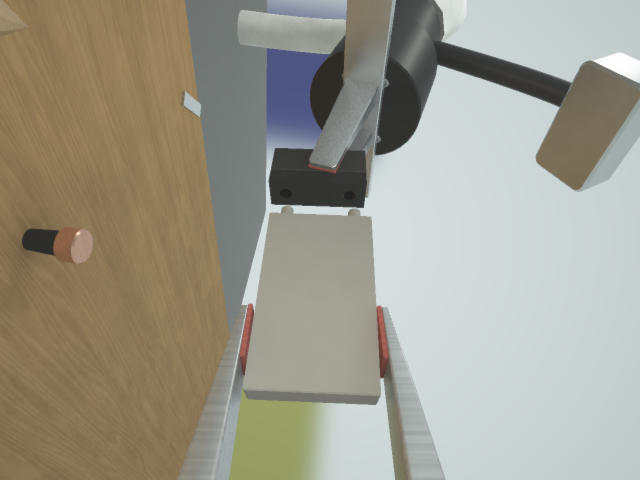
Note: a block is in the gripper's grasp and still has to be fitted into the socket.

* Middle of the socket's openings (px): (317, 194)
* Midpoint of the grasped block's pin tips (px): (320, 210)
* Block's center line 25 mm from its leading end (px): (318, 259)
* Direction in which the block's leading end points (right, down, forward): [0.04, -0.79, 0.61]
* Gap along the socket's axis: 11.5 mm
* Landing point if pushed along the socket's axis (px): (322, 191)
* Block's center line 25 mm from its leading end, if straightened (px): (317, 256)

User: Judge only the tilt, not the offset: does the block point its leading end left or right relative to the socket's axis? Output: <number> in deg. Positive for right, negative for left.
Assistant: -1

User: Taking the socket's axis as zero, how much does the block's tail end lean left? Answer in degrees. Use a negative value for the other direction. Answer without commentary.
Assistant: -1

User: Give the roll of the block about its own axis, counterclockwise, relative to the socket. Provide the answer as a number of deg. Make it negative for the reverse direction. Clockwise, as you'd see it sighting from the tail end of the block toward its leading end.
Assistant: -1

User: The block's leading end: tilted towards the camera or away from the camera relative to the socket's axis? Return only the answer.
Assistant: Towards

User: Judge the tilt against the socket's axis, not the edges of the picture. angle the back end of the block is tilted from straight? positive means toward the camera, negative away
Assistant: -4°

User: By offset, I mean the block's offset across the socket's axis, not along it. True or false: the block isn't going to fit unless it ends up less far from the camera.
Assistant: False

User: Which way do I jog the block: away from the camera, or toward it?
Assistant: away
